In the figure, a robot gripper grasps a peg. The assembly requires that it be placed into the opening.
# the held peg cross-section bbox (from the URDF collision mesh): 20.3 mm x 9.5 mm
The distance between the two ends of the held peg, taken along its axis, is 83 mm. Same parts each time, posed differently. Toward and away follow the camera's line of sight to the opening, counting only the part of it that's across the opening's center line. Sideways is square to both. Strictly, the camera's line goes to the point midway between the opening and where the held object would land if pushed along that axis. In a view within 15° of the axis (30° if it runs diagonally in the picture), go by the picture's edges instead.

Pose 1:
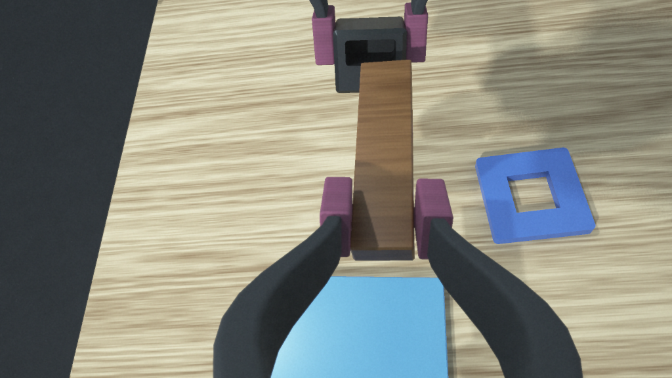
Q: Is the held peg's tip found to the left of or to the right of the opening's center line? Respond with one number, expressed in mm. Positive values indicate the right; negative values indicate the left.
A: 6.5
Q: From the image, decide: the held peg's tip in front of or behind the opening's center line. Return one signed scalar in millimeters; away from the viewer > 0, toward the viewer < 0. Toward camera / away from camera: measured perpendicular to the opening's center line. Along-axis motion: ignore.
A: 2.5
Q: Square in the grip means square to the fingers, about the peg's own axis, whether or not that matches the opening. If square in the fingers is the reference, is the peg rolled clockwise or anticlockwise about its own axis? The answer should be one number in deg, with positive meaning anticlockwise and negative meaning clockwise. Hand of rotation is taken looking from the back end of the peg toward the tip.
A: 7
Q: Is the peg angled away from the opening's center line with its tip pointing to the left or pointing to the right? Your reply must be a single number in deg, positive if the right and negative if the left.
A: 3
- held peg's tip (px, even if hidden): [386, 68]
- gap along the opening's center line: 15.4 mm

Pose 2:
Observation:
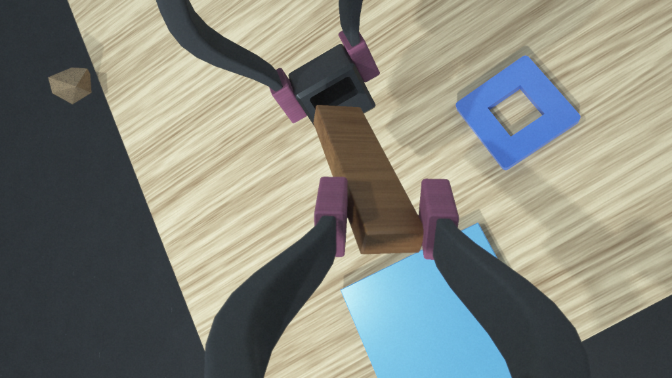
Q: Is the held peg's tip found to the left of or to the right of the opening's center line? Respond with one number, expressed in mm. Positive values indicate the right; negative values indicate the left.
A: -2.5
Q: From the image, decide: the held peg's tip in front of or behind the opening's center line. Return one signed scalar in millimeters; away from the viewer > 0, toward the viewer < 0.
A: -3.4
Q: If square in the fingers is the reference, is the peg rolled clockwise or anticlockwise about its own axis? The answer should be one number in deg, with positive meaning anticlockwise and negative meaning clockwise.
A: -11
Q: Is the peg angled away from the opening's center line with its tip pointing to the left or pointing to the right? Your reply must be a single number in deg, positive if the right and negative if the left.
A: 0
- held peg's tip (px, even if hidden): [336, 115]
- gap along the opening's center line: 20.3 mm

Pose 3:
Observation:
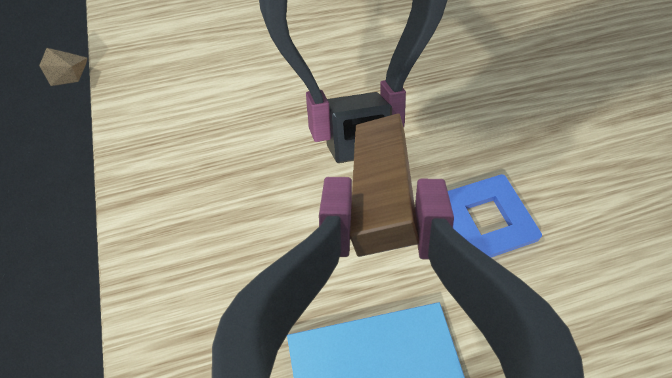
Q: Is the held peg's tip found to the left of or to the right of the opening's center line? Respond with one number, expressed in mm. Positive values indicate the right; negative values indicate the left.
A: -1.5
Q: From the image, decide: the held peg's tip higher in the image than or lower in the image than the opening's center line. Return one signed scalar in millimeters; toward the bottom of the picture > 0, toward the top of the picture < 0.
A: -10.9
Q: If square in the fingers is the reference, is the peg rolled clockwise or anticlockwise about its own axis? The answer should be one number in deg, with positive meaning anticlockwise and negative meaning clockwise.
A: 17
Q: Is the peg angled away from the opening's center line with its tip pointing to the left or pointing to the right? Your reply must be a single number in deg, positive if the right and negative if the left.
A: 17
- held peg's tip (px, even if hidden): [380, 127]
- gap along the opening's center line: 29.4 mm

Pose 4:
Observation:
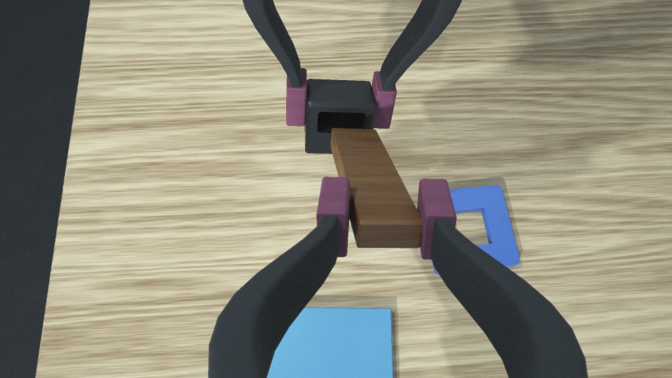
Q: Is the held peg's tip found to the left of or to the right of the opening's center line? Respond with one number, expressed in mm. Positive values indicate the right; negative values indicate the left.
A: 4.3
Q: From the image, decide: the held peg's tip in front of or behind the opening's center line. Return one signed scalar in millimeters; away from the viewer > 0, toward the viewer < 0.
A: 4.8
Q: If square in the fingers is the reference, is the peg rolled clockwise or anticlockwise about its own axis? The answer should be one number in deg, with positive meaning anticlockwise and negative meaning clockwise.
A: -5
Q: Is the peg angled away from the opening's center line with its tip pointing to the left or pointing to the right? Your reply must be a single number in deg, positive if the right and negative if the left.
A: -4
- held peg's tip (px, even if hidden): [353, 138]
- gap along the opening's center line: 6.5 mm

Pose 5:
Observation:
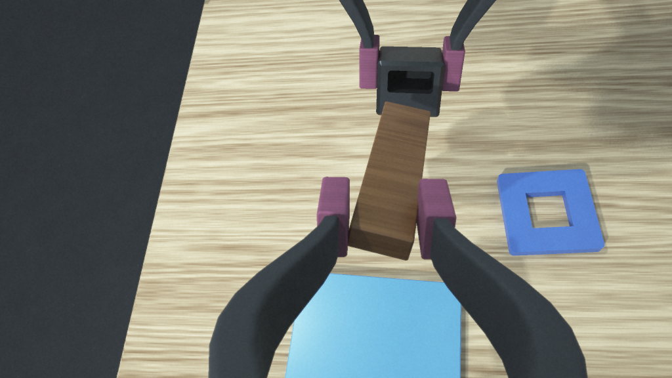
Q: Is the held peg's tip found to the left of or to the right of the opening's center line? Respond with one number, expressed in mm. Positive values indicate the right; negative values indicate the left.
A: -2.4
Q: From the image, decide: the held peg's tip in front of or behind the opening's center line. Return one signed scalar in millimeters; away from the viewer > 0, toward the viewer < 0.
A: 4.0
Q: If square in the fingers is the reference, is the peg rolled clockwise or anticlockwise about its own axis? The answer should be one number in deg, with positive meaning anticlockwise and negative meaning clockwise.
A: -9
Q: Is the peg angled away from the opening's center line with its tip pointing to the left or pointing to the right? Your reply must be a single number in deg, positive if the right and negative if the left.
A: 6
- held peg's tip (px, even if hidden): [405, 114]
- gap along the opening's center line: 27.8 mm

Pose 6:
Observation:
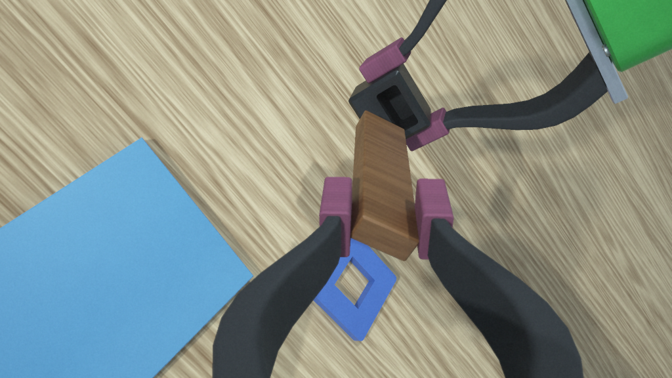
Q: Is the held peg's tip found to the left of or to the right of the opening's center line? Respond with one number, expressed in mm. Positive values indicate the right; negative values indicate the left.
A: -5.4
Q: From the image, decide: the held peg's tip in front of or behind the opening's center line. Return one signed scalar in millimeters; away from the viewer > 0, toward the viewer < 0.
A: 4.9
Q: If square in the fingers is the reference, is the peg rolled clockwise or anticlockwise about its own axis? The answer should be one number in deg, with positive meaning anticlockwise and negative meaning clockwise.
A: -27
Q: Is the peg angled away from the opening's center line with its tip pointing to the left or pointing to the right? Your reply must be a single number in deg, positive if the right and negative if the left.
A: -8
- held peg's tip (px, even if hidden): [380, 127]
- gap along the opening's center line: 16.7 mm

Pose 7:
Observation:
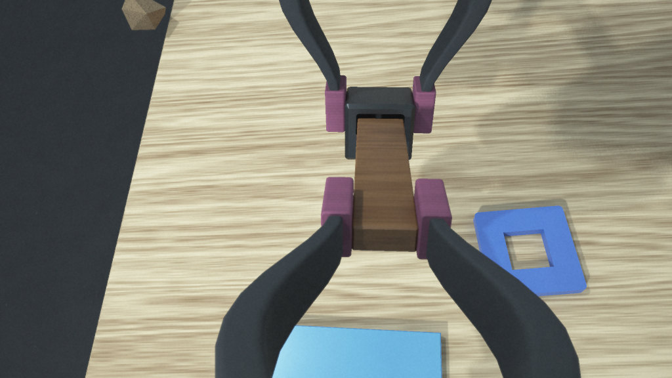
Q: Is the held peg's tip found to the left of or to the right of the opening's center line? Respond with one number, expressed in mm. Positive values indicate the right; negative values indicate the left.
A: 0.0
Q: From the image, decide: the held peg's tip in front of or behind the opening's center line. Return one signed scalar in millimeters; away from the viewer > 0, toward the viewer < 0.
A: 0.0
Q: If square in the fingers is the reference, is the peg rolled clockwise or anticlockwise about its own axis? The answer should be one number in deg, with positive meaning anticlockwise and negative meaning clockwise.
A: 0
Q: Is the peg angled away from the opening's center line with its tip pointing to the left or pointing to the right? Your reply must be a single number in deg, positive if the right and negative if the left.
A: 0
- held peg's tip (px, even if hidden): [380, 127]
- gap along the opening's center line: 2.7 mm

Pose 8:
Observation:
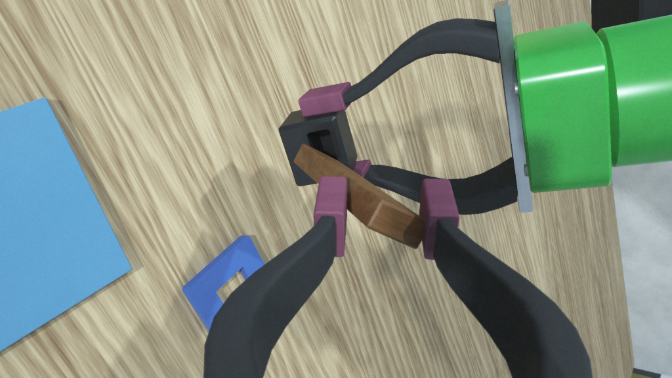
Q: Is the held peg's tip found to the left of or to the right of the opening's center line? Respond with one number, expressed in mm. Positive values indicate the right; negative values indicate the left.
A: -1.3
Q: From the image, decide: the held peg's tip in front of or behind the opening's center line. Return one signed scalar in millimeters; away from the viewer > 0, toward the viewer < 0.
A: 1.9
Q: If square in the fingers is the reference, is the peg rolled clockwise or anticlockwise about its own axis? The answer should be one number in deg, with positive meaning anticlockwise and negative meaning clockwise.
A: -30
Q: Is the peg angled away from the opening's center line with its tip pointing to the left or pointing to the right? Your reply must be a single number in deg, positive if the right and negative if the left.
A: -23
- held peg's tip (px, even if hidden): [316, 161]
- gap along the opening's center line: 7.7 mm
